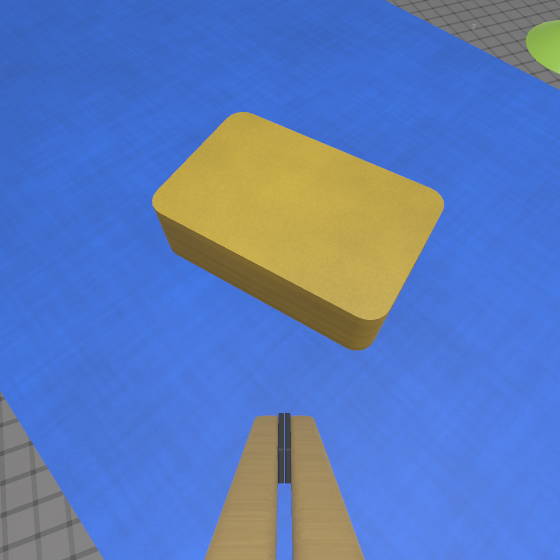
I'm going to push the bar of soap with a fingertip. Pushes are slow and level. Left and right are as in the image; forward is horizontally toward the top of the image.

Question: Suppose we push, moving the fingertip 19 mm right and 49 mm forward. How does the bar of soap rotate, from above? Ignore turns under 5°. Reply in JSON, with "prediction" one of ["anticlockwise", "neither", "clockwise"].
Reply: {"prediction": "anticlockwise"}

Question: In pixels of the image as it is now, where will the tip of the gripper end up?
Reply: (342, 274)

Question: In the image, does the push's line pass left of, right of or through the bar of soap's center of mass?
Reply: Right of it

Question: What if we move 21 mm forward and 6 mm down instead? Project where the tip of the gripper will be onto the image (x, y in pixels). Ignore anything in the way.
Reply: (284, 363)

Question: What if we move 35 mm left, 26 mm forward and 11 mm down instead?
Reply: (177, 352)
